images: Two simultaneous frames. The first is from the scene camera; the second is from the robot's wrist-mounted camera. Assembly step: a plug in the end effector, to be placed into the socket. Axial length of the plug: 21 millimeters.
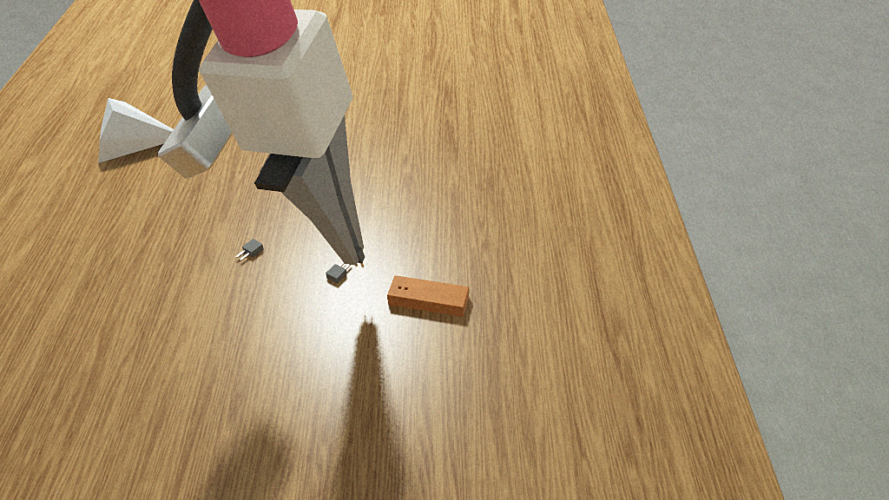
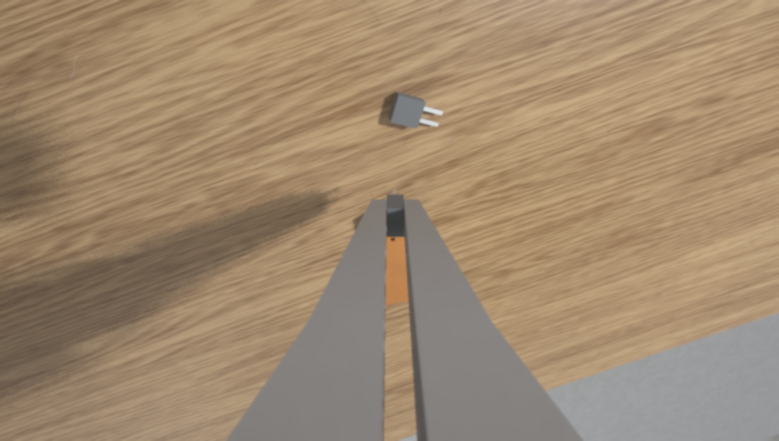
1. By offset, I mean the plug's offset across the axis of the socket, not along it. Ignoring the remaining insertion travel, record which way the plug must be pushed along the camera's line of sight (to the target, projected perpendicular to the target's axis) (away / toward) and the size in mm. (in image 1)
Toward, 11 mm
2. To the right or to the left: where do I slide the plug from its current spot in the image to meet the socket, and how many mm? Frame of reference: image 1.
To the right, 30 mm
